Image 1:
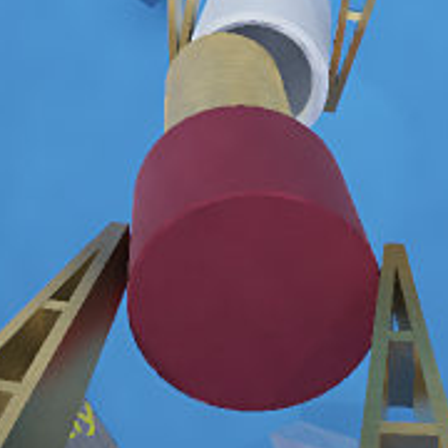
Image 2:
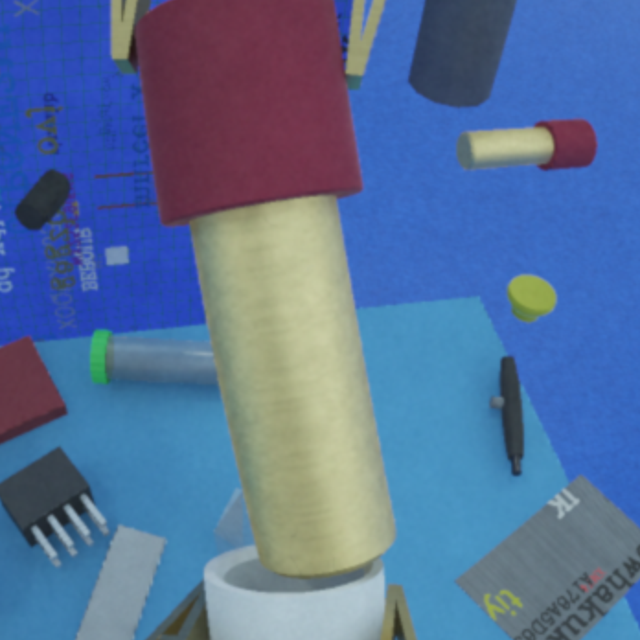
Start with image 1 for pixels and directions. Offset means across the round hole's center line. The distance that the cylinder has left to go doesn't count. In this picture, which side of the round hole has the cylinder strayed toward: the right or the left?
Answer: It has strayed toward the left.
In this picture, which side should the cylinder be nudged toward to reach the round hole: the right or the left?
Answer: It should be nudged toward the right.
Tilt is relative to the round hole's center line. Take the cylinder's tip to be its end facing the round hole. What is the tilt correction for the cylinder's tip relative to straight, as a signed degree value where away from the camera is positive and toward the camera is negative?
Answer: -7°
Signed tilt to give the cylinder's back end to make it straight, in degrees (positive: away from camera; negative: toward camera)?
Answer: +7°
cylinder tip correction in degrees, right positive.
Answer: 7
